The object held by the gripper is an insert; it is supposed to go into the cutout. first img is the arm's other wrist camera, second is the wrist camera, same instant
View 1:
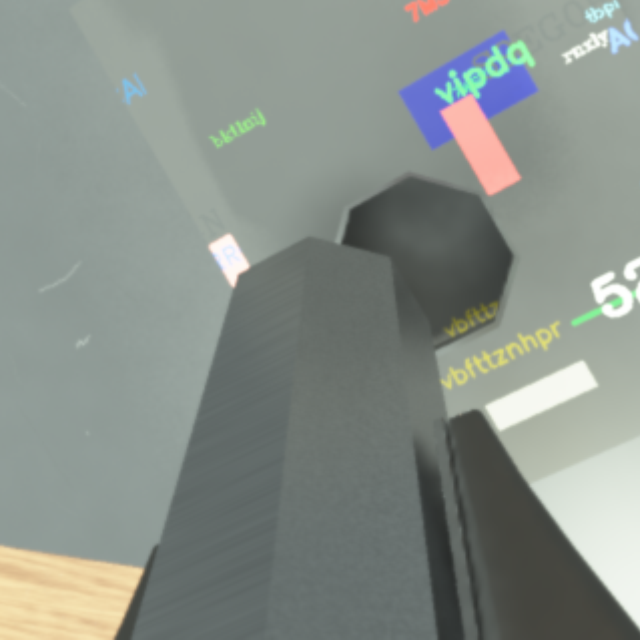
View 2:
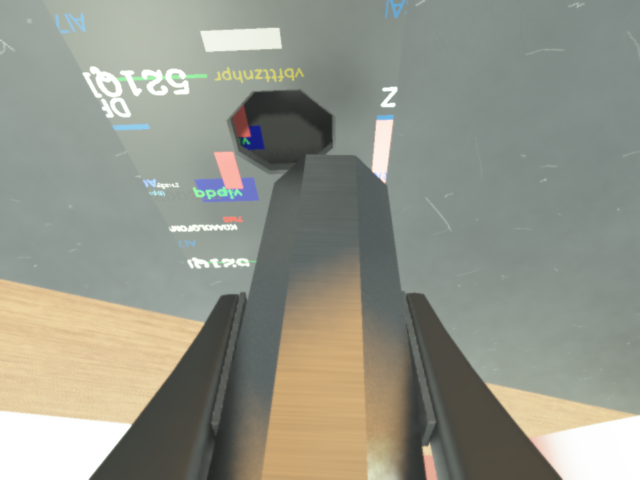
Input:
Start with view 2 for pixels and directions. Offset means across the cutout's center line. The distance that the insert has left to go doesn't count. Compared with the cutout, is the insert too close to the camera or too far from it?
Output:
Too far

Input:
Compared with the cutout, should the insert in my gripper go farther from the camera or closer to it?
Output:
It should go closer to the camera.

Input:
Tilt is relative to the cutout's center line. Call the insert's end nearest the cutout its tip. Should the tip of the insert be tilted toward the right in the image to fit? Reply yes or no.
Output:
no

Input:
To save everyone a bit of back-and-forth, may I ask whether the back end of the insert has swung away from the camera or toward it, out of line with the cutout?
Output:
Toward

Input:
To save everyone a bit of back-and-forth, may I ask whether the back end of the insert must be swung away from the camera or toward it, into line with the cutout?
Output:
Away

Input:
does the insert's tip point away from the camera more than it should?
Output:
yes

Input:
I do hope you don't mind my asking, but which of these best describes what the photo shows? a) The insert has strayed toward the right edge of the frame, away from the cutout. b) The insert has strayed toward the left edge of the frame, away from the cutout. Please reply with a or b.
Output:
a

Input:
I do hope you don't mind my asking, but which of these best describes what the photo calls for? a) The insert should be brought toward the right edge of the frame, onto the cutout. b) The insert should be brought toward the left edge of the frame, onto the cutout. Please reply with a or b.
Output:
b

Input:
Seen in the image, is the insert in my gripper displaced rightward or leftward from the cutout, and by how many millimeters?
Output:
Rightward, 15.2 mm
